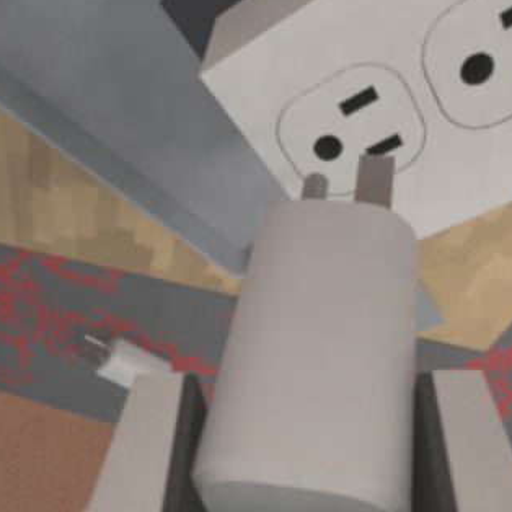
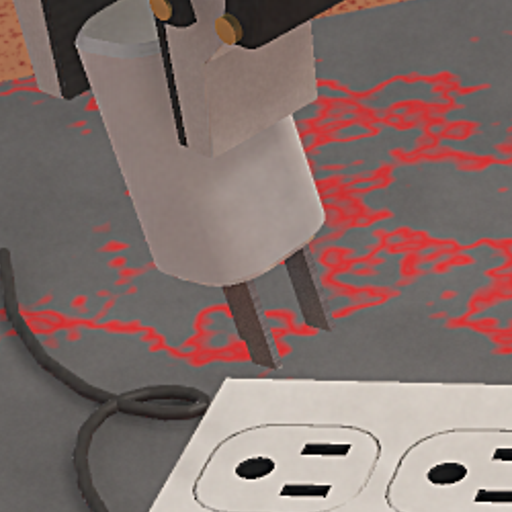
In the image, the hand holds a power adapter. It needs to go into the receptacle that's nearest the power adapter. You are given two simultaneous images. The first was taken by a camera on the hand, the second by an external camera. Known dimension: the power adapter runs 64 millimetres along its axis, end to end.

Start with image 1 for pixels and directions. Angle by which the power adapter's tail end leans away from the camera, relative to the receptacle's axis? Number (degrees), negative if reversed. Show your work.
If it were straight, the power adapter would be seen about 35° from end-on
It's seen about 39° from end-on
Its tail end leans 39 - 35 = 4° away from the camera, so its leading end points towards the camera
Answer: 4
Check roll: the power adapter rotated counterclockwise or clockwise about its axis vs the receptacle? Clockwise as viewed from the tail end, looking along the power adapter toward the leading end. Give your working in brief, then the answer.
Across its leading end, its midline runs from (304, 180) to (390, 186)
Matched to the receptacle, that would run from (310, 197) to (386, 167)
So it's rolled about 30° clockwise
Answer: clockwise
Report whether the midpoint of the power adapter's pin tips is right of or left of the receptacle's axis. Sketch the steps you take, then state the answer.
Leading end at (347, 183), receptacle at (350, 136)
Gap along the axis ≈ 23.5 mm
Pushed straight in, it lands at (343, 120)
Its miss has a component of 6.7 px left
Scale that way ≈ 4.55 px/mm
Offset = 6.7 / 4.55 = 1.5 mm
Answer: left
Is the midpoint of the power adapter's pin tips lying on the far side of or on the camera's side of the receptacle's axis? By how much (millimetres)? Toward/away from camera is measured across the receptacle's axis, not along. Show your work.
Image 1: leading end at (347, 183), receptacle at (350, 136)
Image 2: leading end at (275, 341), receptacle at (287, 469)
Let g be the gap along the axis, d the offset away from image 1's camera, and s the offset to the right in image 1
s ≈ -1.5 mm
In image 1 it looks 8.5 mm out along the axis: 0.51 g + 0.86 d + 0.01 s = 8.5
In image 2 it looks 21.8 mm out along the axis: 0.84 g - 0.37 d - 0.39 s = 21.8
Solving: g = 23.5 mm, d = -4.0 mm
Answer: 4.0 mm to the camera's side
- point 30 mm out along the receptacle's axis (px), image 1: (357, 220)
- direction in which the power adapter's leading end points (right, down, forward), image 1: [0.16, -0.79, 0.60]
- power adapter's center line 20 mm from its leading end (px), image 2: (241, 241)
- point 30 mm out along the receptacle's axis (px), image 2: (261, 321)
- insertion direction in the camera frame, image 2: [0.07, 0.88, 0.47]
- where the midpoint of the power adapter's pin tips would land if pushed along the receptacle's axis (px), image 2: (295, 455)
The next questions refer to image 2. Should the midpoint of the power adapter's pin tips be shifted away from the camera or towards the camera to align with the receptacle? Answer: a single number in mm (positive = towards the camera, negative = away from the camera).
3.8
